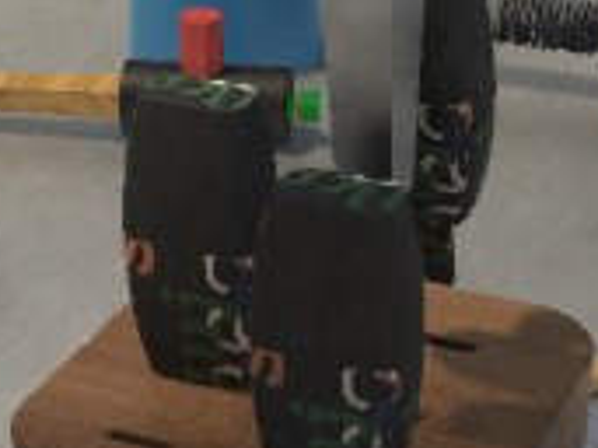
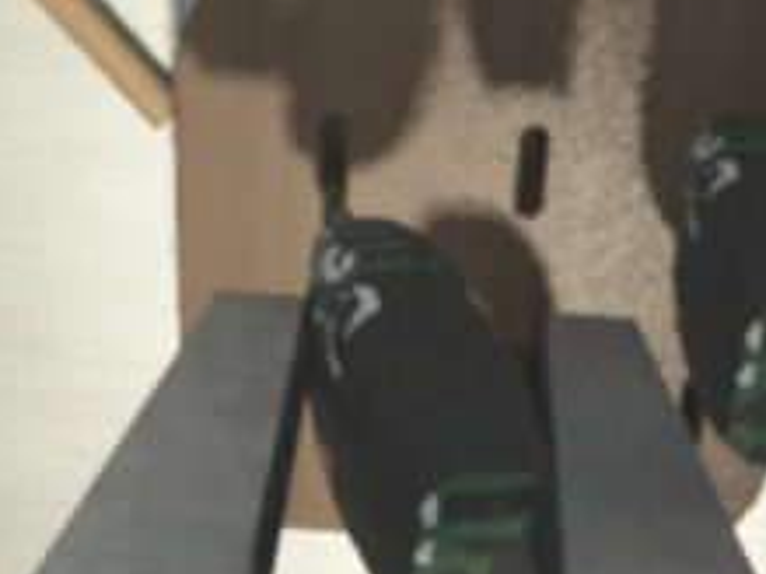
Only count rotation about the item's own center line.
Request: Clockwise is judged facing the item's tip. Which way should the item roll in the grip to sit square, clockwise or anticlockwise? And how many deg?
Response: 2 degrees clockwise
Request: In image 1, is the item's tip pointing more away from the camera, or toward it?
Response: Away
